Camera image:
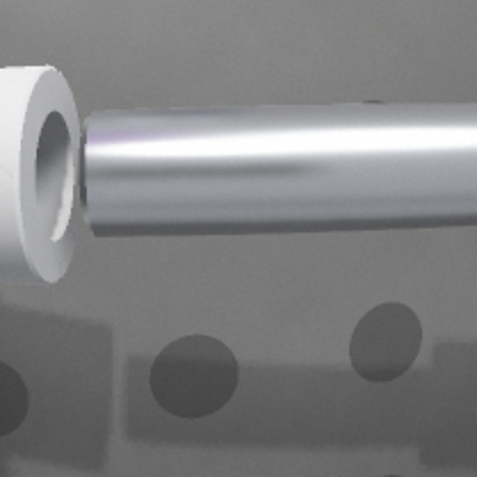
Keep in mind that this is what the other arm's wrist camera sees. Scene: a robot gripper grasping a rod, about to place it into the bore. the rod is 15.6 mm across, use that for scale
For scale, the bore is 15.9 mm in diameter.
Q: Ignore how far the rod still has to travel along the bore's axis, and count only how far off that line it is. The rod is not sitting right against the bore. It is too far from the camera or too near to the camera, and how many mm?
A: Too far from the camera, by 1.6 mm.
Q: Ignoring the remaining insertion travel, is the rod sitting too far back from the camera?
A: Yes.
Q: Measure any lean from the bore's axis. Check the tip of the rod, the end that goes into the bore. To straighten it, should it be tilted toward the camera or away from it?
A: Away from it
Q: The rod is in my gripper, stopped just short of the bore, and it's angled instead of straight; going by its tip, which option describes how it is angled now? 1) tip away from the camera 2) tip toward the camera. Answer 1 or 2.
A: 2
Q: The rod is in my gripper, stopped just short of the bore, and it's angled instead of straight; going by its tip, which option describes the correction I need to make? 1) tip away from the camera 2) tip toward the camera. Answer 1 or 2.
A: 1
